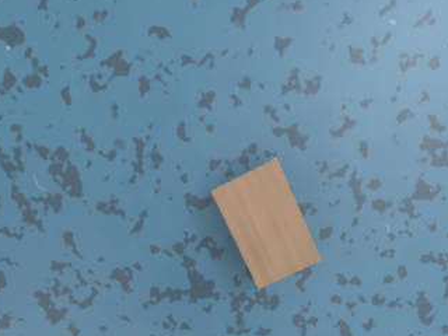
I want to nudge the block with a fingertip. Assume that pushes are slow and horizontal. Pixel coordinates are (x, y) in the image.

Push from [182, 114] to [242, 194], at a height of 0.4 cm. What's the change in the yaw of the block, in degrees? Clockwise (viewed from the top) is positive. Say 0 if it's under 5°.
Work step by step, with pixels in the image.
In the image, it goes mostly down.
The center of mass is at [265, 224].
The push's line passes through the center of mass.
Pushing down, through the center of mass, slides it with almost no turn.
Answer: 0
